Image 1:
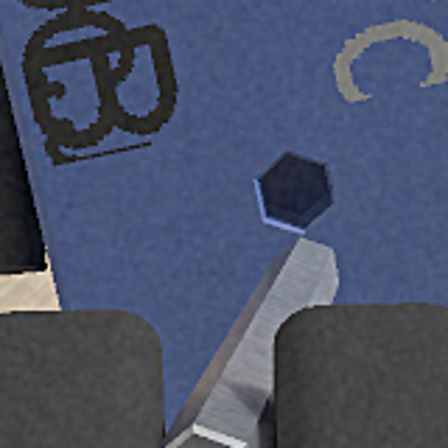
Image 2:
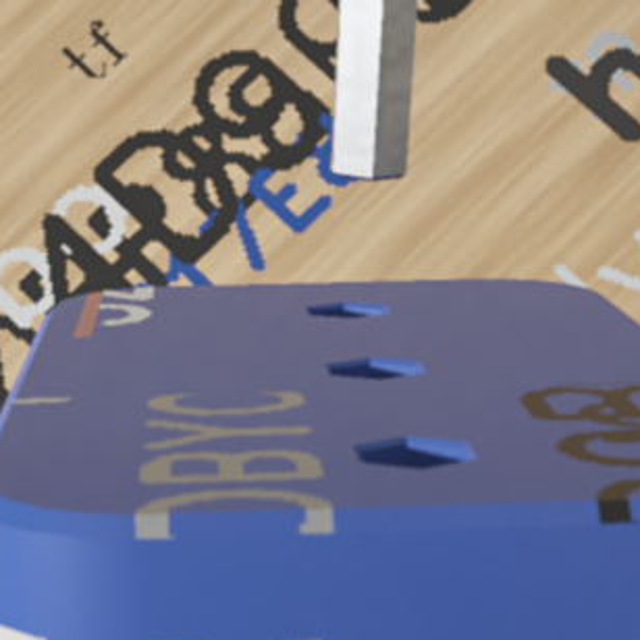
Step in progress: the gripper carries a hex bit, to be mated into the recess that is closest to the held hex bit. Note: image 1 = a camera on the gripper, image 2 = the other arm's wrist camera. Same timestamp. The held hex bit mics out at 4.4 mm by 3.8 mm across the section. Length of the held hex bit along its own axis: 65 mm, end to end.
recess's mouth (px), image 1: [295, 192]
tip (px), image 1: [306, 270]
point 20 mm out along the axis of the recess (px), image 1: [298, 256]
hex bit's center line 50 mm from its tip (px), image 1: [238, 409]
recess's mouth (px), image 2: [374, 368]
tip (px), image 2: [368, 173]
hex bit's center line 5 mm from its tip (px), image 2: [373, 77]
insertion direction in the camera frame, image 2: [0.02, 0.95, 0.30]
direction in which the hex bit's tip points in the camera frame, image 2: [-0.05, 0.91, 0.40]
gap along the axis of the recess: 10 mm
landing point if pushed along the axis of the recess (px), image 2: [369, 356]
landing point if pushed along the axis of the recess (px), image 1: [304, 238]

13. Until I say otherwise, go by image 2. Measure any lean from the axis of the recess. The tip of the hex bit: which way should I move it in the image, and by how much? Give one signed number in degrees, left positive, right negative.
-4°

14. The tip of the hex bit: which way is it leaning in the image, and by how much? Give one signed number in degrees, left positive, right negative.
4°

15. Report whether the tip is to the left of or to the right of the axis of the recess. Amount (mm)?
0 mm

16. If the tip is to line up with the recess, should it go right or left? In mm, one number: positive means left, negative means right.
0

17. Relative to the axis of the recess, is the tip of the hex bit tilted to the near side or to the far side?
far side

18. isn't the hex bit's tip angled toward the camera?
no

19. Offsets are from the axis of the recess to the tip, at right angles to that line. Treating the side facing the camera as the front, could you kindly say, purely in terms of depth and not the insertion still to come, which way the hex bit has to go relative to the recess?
Toward the front

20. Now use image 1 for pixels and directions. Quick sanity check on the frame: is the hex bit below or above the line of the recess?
Below

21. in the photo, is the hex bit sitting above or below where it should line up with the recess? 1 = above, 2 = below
2

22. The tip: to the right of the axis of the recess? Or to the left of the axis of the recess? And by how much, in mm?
right, 1 mm

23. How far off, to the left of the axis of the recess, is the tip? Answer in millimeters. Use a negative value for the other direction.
-1
